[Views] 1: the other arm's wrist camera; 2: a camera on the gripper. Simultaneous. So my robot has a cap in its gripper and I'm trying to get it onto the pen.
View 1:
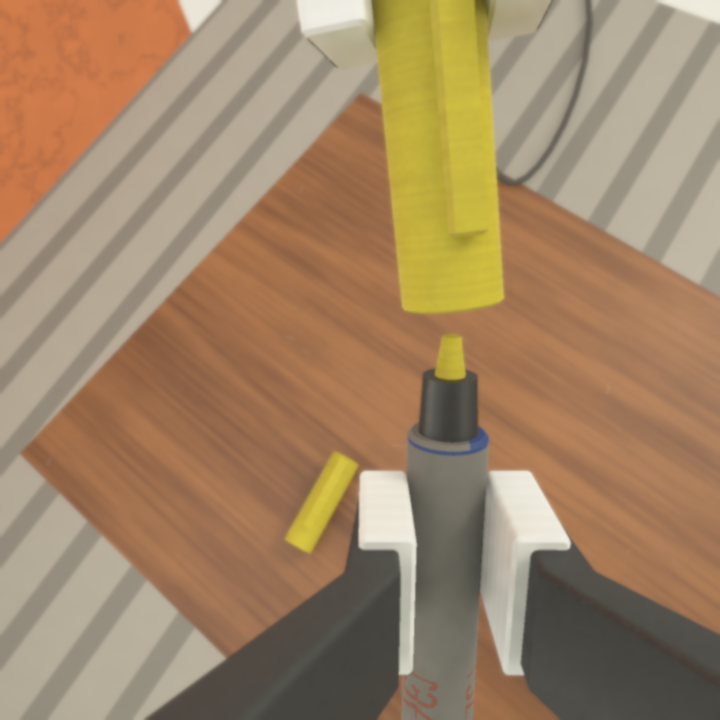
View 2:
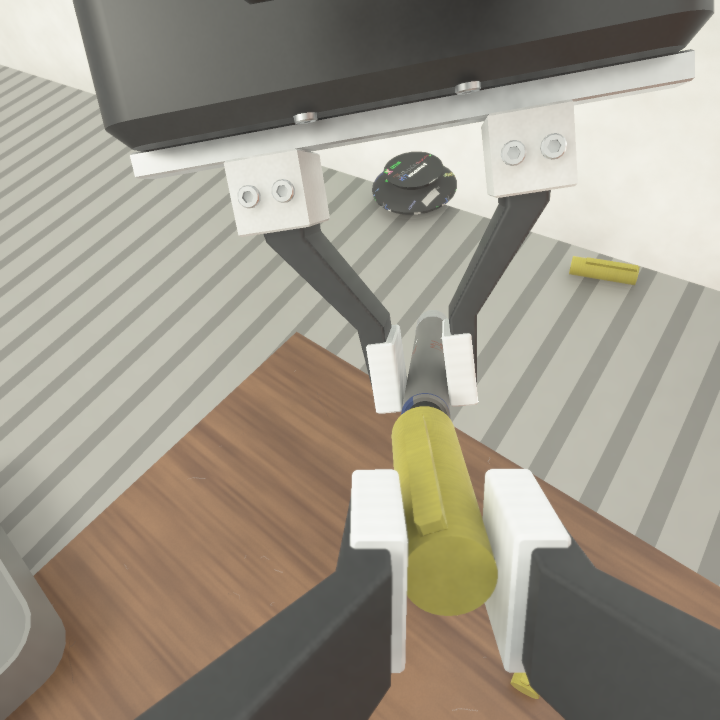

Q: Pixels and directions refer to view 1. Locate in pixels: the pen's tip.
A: x=451, y=336

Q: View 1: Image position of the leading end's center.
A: x=452, y=304

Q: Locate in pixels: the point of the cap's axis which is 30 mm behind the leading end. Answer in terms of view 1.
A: x=431, y=45

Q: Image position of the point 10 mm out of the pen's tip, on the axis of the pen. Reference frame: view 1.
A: x=454, y=261

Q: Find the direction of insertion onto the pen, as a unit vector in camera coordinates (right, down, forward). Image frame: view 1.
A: [0.00, 0.96, 0.26]

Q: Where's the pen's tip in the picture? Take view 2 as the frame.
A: x=423, y=443

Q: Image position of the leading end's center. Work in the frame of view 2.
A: x=423, y=435

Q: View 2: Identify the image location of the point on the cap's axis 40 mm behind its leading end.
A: x=447, y=563

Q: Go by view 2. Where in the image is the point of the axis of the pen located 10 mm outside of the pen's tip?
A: x=421, y=466

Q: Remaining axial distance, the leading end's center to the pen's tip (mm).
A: 5 mm

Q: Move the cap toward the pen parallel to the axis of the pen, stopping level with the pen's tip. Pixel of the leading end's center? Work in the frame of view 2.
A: x=424, y=424

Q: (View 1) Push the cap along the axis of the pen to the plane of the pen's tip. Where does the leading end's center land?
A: x=450, y=343

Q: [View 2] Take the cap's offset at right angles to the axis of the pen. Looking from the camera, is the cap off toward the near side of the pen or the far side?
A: Near side

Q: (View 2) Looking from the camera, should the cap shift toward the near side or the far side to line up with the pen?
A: Far side

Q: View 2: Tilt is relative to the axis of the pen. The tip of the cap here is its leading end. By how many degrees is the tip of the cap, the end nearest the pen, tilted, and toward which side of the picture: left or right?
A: 7° to the left

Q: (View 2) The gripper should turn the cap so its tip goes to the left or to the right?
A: So the tip goes to the right.

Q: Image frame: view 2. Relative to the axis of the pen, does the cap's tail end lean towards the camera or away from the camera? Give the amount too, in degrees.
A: 0°

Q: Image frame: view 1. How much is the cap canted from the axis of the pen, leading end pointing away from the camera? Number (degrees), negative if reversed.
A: -1

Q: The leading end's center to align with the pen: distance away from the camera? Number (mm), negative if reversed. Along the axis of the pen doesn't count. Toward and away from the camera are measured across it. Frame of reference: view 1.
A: 4
